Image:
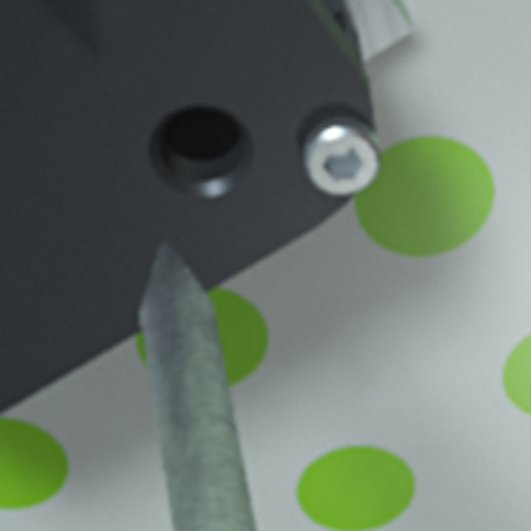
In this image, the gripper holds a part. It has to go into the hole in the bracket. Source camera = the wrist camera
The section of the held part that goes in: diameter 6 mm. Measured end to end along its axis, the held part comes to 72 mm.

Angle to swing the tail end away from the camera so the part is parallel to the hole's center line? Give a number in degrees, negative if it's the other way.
-2.1
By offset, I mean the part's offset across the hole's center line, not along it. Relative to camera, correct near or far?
Near
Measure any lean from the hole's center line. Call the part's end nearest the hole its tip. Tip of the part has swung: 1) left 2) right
1
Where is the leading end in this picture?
[165, 245]
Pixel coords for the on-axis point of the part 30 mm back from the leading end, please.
[209, 497]
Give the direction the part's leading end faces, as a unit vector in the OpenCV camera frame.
[-0.19, -0.75, 0.63]
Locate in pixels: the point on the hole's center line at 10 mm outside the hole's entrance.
[203, 215]
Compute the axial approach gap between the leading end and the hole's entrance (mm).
12.2 mm
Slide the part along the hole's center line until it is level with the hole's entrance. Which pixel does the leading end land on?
[165, 165]
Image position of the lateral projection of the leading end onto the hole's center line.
[203, 230]
